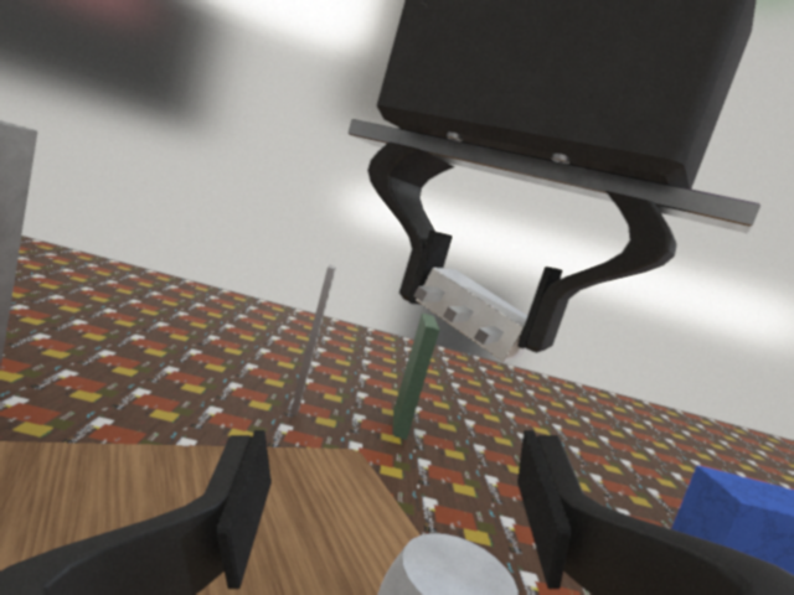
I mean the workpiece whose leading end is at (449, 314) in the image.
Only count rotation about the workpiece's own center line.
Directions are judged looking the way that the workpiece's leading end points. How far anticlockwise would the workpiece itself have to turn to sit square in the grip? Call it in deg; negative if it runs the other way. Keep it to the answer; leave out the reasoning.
-13

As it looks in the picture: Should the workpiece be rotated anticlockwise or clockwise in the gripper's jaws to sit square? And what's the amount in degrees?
Anticlockwise, 13°
